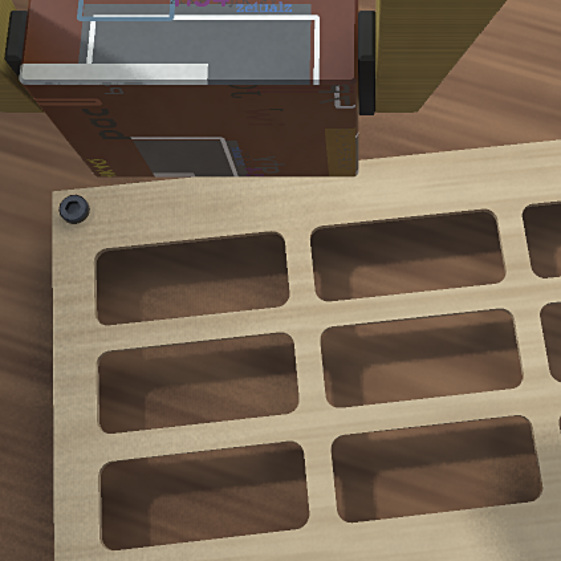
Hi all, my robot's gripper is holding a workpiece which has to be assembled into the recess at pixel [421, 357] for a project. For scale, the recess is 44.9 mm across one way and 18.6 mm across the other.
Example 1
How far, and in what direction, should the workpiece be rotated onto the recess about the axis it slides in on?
6 degrees counterclockwise
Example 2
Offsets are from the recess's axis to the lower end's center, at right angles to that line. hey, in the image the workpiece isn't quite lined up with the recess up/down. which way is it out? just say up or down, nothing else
up
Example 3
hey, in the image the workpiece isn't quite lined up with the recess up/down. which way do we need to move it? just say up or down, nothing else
down
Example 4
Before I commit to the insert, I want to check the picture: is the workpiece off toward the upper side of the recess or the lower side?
It's off toward the upper side in the picture.
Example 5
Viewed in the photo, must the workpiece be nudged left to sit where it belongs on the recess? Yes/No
No
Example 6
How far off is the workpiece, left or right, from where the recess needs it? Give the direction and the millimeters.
34.6 mm left
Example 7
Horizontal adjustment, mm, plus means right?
34.6 mm
